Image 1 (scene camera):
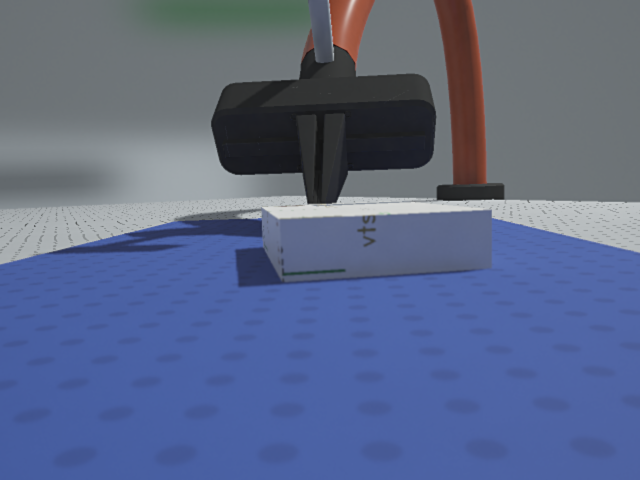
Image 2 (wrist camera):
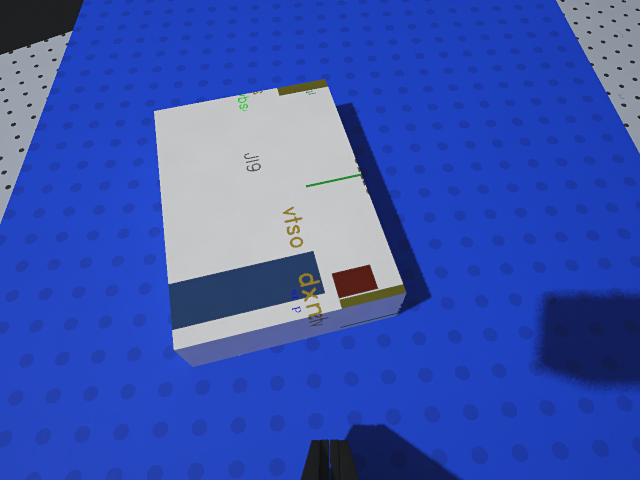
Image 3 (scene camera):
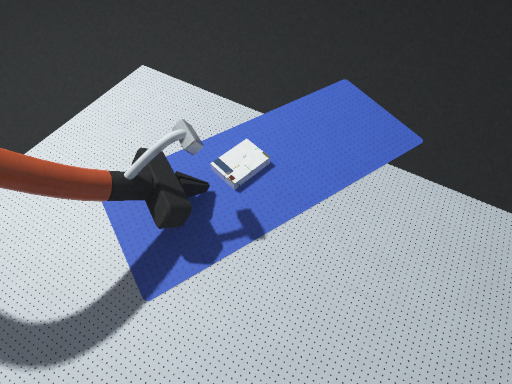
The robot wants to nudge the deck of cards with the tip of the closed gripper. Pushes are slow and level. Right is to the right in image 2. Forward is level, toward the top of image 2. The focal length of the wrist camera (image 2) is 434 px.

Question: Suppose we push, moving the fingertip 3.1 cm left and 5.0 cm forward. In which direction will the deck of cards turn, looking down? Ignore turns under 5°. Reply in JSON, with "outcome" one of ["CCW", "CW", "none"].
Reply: {"outcome": "CW"}

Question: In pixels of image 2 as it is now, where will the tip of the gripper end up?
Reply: (231, 286)

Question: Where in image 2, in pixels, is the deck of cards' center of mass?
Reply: (266, 205)

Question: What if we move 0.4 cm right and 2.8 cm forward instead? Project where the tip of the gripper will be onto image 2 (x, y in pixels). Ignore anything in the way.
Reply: (342, 354)

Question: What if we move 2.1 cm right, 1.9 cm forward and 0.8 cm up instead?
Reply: (405, 379)
